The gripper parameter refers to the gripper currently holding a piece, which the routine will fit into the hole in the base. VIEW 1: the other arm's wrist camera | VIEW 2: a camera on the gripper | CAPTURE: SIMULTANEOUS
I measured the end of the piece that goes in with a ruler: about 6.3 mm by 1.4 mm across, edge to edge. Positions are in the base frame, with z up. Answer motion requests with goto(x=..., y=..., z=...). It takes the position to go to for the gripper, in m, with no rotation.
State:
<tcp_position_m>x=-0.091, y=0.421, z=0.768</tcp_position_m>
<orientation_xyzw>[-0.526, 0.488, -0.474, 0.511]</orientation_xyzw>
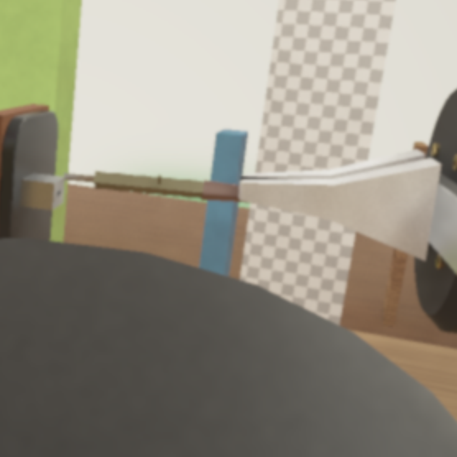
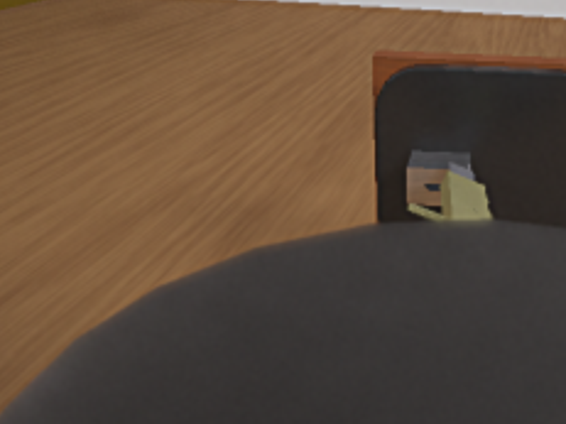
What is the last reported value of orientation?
[-0.526, 0.488, -0.474, 0.511]
